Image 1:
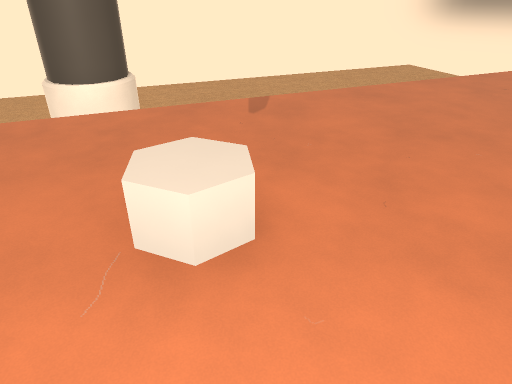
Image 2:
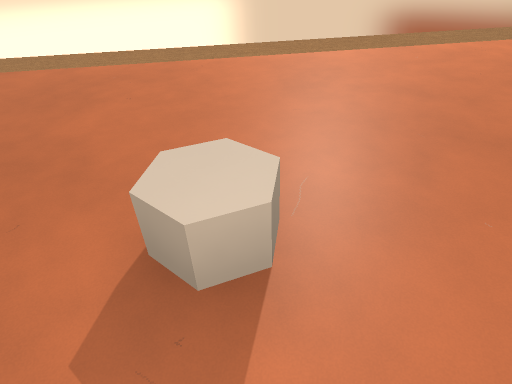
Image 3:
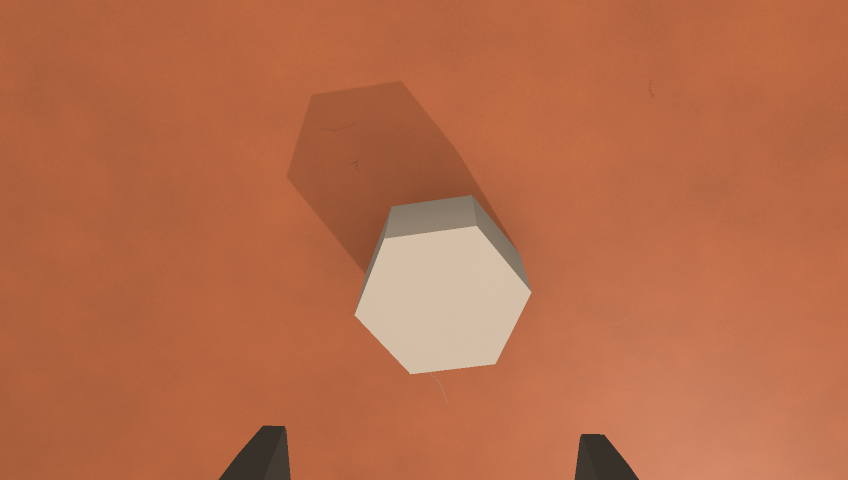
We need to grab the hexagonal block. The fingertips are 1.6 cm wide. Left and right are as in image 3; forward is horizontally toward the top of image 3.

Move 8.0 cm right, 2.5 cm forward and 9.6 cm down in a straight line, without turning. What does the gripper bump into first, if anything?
Nothing
